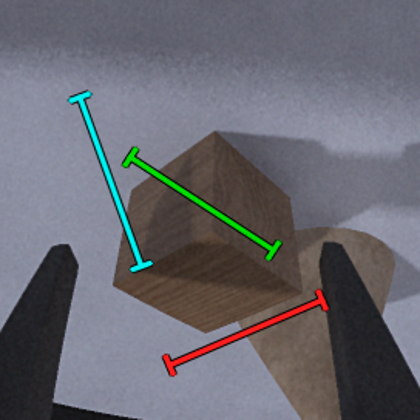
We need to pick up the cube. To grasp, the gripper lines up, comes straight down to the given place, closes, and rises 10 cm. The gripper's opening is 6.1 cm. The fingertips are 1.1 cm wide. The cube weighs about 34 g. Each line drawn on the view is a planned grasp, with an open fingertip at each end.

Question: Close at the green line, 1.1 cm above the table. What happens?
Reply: It's held firmly, and lifts cleanly.
